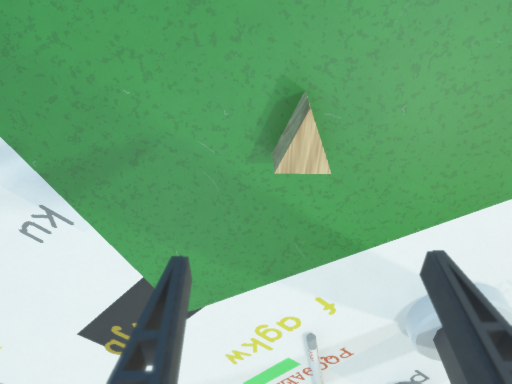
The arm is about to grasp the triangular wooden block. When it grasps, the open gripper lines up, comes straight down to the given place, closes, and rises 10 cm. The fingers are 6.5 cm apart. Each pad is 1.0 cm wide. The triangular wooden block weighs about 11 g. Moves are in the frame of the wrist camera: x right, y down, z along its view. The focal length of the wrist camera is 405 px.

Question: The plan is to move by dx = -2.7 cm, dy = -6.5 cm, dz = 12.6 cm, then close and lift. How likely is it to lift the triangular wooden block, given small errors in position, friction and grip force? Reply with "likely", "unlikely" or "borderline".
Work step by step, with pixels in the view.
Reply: Open fingertips: (179, 118) and (289, 116)
Their height above the table: 0.6 cm
Way in: a finger hits the triangular wooden block at (294, 137).
Answer: unlikely

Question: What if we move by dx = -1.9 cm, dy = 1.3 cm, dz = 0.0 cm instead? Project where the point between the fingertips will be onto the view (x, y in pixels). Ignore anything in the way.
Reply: (238, 312)

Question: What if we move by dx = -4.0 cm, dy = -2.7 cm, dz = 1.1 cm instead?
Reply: (170, 170)

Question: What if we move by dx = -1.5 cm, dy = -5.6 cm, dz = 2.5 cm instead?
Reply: (253, 87)

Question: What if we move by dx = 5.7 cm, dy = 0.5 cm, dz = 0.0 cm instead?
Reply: (511, 281)

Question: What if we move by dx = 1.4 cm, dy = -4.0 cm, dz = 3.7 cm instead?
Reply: (332, 140)

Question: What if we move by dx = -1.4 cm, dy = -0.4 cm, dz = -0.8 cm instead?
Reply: (256, 255)

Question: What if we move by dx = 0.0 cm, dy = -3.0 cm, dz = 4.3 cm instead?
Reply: (292, 166)
